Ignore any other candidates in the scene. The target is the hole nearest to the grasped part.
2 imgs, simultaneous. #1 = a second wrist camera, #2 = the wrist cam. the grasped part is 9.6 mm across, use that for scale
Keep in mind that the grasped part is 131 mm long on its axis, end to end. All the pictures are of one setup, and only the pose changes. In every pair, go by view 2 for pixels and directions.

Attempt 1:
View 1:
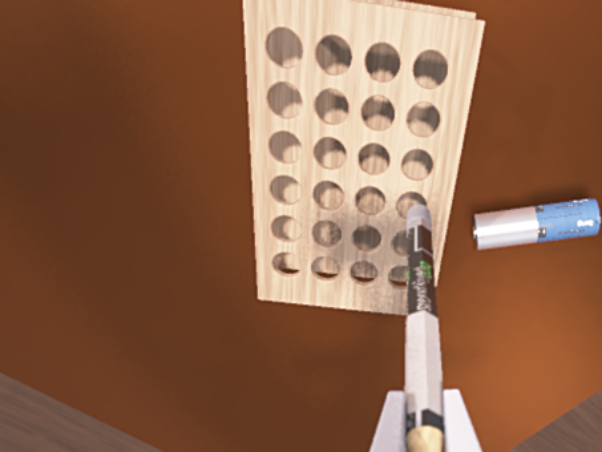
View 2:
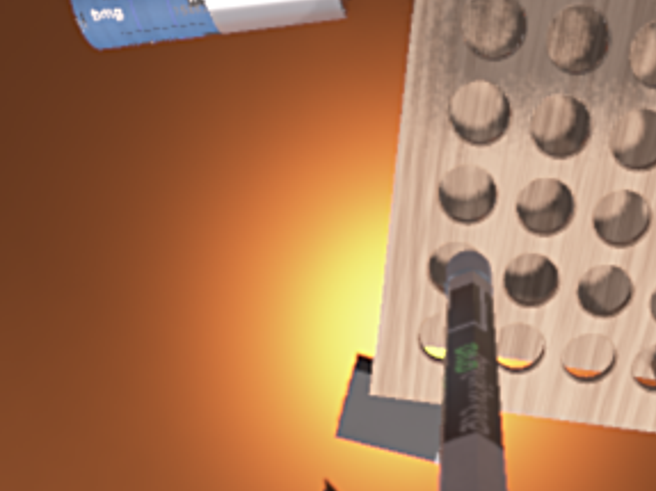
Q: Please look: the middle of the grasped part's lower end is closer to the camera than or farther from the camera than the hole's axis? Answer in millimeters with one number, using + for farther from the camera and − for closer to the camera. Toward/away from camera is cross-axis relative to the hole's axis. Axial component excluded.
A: 0.0

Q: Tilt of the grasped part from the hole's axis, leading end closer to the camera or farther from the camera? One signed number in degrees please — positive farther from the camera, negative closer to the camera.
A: 0
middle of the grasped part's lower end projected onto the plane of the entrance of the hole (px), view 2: (467, 194)
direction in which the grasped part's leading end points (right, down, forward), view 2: [-0.03, -0.47, 0.88]

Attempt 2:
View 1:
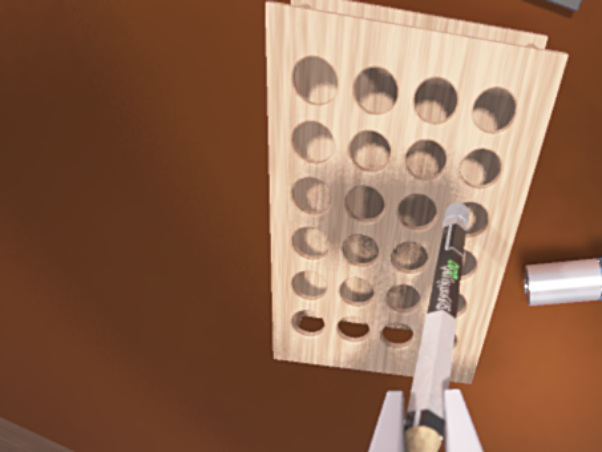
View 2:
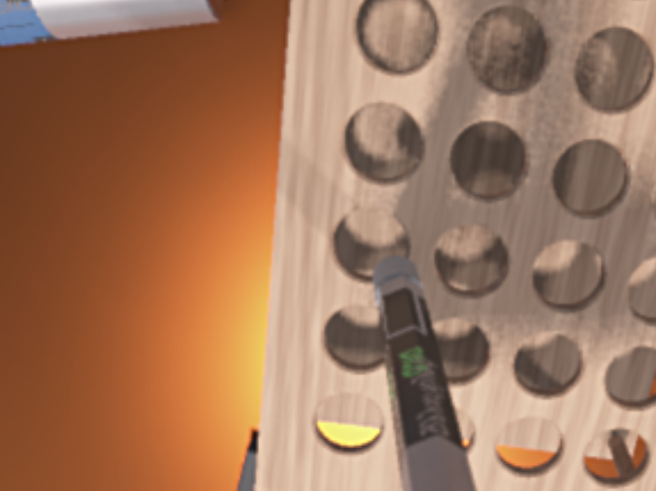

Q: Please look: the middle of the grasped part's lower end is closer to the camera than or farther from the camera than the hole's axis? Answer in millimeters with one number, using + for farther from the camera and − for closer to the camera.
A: 4.1
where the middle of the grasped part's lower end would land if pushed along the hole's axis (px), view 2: (396, 269)
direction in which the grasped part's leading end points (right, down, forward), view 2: [-0.16, -0.46, 0.87]
